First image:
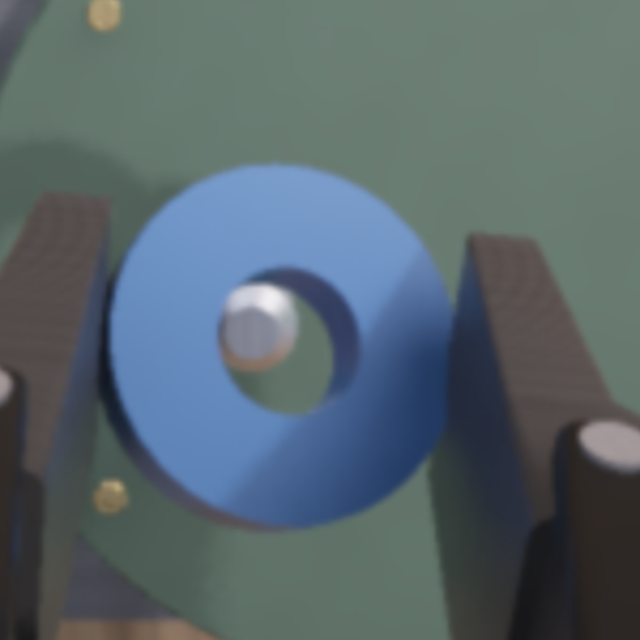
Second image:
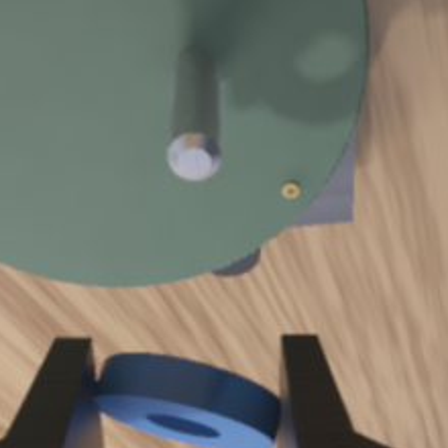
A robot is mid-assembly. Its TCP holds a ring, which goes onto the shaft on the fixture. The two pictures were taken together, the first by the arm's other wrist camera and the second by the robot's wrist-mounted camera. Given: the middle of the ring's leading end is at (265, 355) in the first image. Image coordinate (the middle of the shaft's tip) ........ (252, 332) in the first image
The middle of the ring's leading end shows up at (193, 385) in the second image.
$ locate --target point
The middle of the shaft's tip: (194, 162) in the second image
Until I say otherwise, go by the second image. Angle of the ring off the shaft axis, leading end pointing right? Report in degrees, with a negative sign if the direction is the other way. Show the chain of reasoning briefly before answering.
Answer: Leading end at (193, 385)
10 mm back along its center line: (178, 445)
If it were straight, that would be at (192, 434)
The difference has a component of 14.5 px left
At about 6.53 px/mm, that's 14.5 / 6.53 = 2.2 mm
Its rear end leans asin(2.2 / 10) = 13° that way, so its leading end points right
Answer: 13
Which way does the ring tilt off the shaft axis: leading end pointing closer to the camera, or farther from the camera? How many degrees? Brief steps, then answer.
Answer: If it were straight, the ring would be seen about 47° from end-on
It's seen about 76° from end-on
Its rear end leans 76 - 47 = 29° farther from the camera, so its leading end points closer to the camera
Answer: closer, 29°
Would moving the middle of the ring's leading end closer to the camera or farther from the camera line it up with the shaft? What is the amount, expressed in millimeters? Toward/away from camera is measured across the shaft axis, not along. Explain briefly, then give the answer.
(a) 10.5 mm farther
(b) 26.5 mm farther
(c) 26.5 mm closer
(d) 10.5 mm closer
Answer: The second image: leading end at (193, 385), shaft at (194, 162)
The first image: leading end at (265, 355), shaft at (252, 332)
Let g be the gap along the axis, d the offset away from the second image's camera, and s the offset to the right in the second image
s ≈ 0.6 mm
In the second image it looks 34.2 mm out along the axis: 0.52 g + 0.85 d = 34.2
In the first image it looks 2.0 mm out along the axis: 0.25 g - 0.96 d - 0.16 s = 2.0
Solving: g = 48.6 mm, d = 10.5 mm
Answer: d
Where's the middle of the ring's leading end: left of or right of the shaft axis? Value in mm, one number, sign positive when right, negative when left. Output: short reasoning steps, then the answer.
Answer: Leading end at (193, 385), shaft at (194, 162)
Gap along the axis ≈ 48.6 mm
Pushed straight on, it lands at (196, 209)
Its miss has a component of 3.2 px right
Scale that way ≈ 5.08 px/mm
Offset = 3.2 / 5.08 = 0.6 mm
Answer: 0.6
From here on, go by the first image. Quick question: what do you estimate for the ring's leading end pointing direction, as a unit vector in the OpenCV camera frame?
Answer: [-0.31, 0.27, 0.91]
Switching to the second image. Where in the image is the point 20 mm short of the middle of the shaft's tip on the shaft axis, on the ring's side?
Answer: (193, 224)
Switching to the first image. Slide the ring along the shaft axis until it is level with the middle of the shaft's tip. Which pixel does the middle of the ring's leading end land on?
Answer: (260, 242)
